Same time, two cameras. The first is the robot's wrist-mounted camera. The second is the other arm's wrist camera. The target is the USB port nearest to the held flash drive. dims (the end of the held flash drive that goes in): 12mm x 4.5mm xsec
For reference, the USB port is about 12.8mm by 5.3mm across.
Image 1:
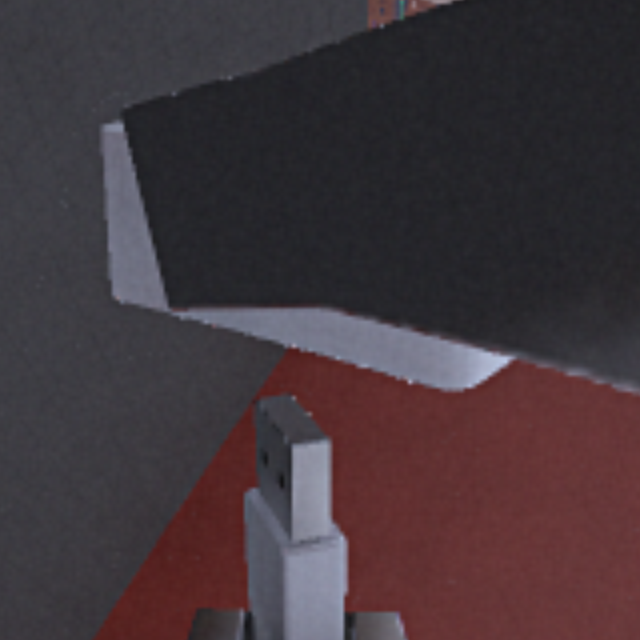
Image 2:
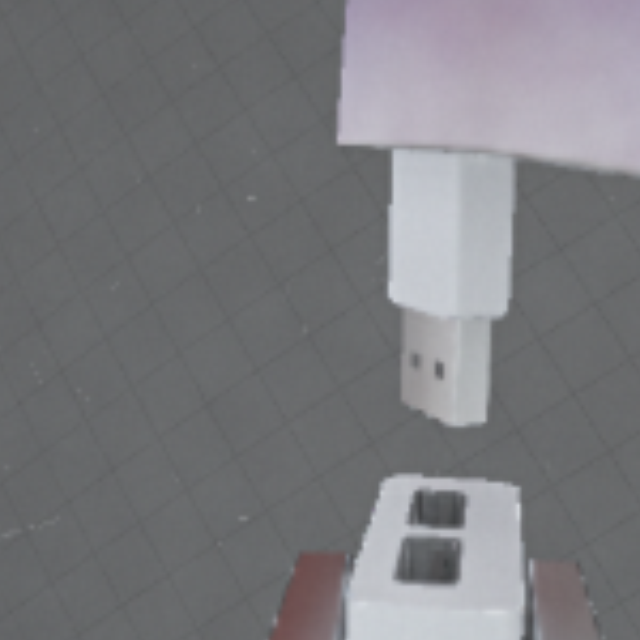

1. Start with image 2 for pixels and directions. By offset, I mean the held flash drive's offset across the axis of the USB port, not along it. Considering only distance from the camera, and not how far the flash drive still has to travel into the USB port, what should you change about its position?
Move it farther from the camera
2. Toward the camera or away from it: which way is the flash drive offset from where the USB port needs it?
Toward
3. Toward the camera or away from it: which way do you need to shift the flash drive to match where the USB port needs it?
Away
